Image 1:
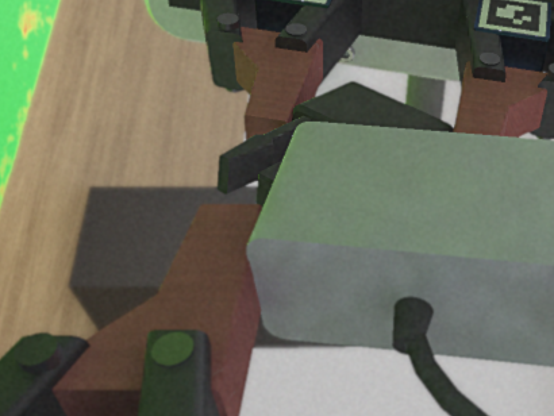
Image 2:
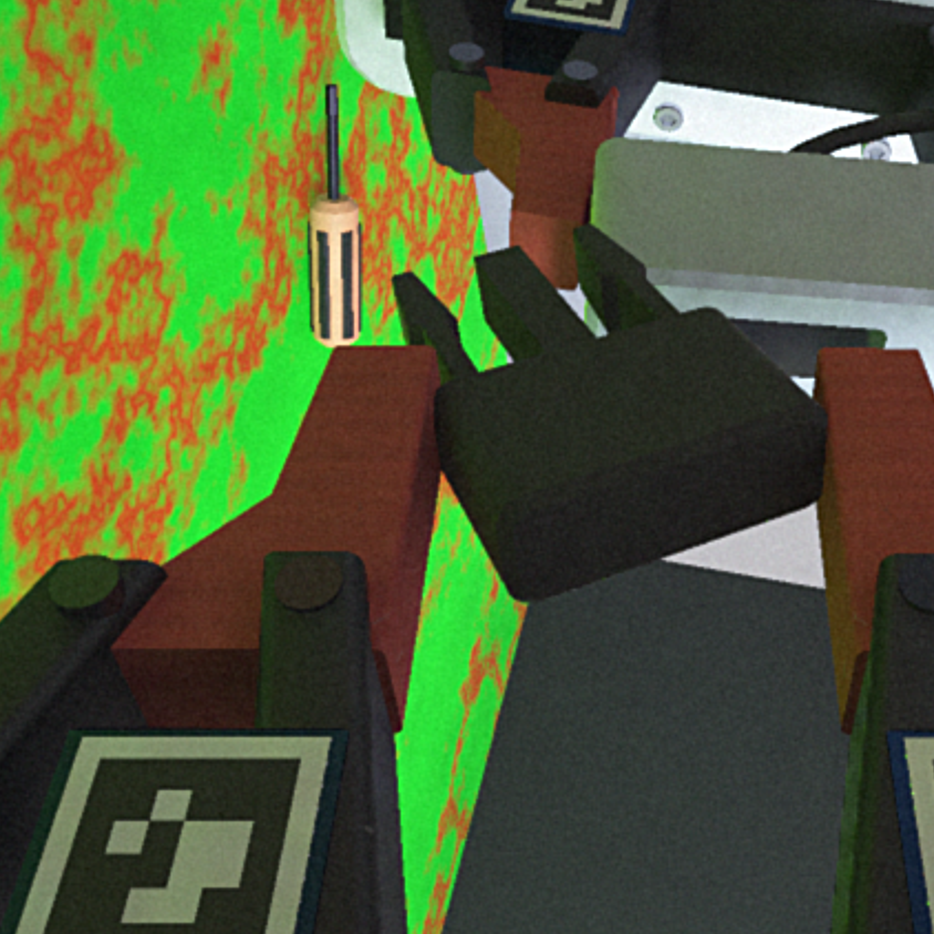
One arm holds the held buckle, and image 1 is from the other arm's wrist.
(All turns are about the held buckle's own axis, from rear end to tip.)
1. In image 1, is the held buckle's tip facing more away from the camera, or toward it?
toward

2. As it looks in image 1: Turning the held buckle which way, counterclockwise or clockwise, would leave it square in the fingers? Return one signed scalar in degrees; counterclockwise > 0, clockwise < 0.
5.4
